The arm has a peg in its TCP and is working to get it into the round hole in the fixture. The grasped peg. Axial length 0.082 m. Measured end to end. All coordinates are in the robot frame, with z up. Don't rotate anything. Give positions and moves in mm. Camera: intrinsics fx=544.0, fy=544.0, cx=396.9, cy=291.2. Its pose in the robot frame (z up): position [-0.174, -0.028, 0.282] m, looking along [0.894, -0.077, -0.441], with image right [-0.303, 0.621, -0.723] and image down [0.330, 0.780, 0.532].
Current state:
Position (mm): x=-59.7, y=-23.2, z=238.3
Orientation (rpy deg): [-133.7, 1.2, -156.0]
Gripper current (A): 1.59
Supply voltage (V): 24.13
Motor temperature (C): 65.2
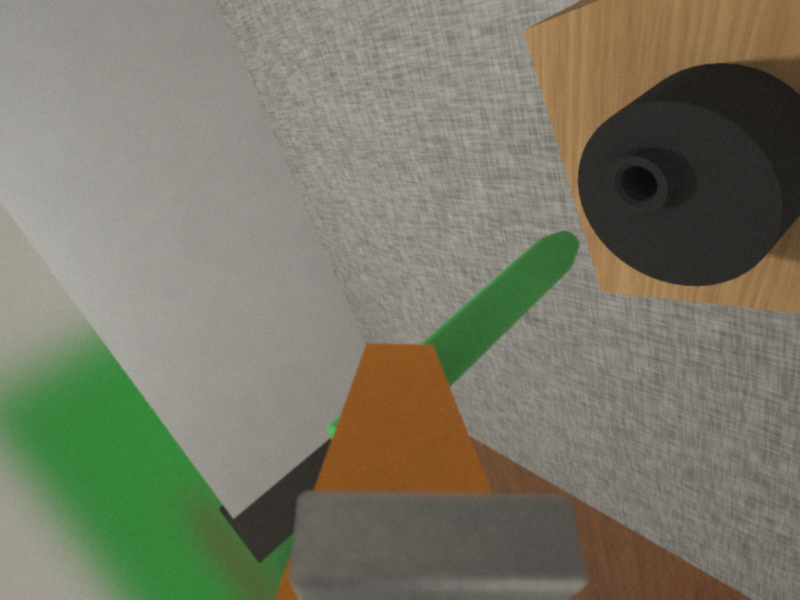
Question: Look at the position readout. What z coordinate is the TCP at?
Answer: 238.3
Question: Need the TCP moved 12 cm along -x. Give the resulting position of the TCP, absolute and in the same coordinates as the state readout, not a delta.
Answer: x=-179.7, y=-23.2, z=238.3
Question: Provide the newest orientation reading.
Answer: [-133.7, 1.2, -156.0]
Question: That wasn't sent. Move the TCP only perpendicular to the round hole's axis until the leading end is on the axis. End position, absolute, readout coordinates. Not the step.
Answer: x=-55.5, y=-22.6, z=238.3
